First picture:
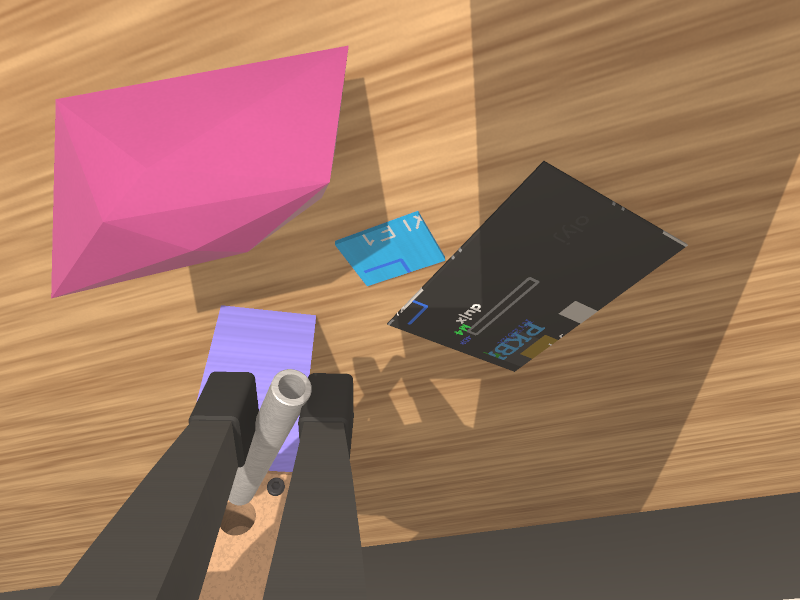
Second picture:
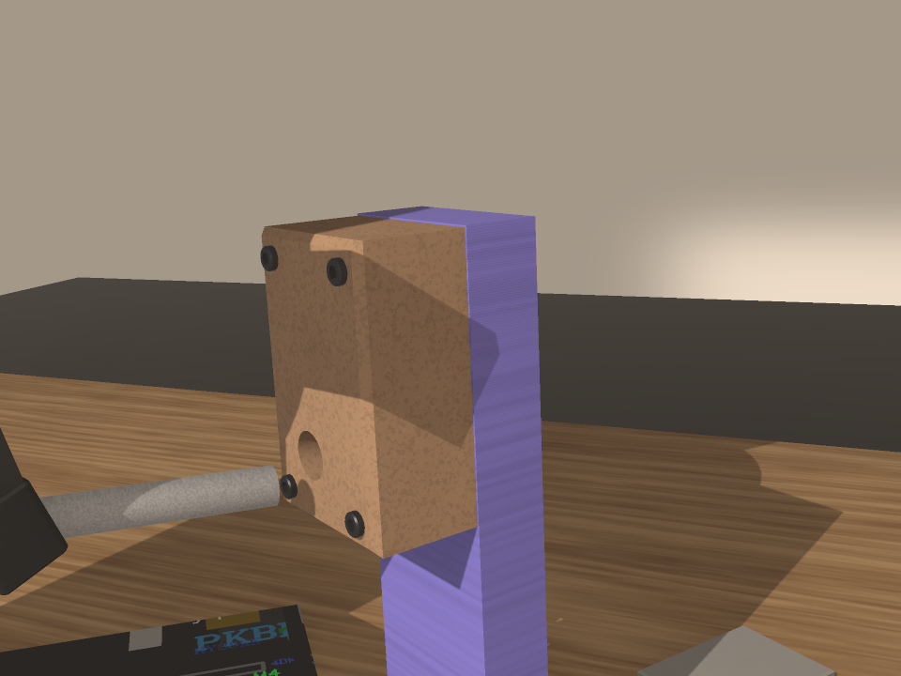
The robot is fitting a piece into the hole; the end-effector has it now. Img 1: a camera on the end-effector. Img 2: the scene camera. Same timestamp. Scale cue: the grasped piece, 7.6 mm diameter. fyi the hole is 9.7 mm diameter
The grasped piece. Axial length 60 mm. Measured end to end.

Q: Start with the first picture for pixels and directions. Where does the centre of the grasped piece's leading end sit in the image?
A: (240, 490)

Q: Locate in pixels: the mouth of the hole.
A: (237, 517)

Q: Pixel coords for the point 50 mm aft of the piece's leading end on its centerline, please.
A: (280, 409)

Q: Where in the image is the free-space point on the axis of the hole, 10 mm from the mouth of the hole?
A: (236, 503)

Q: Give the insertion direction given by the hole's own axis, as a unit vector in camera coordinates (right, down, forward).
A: [-0.18, 0.64, 0.75]

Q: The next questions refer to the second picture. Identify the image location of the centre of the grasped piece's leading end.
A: (273, 485)

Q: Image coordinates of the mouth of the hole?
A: (310, 455)

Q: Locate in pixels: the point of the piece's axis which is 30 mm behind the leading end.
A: (108, 509)

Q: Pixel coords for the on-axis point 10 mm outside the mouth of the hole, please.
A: (262, 467)

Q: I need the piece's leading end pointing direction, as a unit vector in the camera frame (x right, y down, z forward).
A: [0.91, -0.08, 0.42]

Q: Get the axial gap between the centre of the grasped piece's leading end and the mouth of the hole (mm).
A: 7.9 mm

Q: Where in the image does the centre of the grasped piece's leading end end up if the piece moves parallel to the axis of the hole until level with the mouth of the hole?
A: (310, 475)

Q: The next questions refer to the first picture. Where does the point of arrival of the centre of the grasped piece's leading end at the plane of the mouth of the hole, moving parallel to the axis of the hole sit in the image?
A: (241, 502)

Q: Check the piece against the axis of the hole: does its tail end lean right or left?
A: right

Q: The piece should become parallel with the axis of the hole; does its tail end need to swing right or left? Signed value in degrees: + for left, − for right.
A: 10

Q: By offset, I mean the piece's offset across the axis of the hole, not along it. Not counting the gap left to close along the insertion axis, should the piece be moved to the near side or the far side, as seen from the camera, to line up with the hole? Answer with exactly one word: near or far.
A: near

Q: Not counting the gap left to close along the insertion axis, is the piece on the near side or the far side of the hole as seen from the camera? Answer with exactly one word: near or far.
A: far

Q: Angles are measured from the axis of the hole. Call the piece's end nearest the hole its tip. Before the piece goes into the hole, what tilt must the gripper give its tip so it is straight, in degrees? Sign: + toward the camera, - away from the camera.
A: +6°

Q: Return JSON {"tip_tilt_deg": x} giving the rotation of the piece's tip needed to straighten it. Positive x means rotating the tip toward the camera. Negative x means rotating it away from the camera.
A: {"tip_tilt_deg": 6}

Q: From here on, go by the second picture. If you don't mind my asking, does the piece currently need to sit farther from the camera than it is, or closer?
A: closer

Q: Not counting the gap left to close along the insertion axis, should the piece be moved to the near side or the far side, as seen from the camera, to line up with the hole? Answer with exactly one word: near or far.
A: near
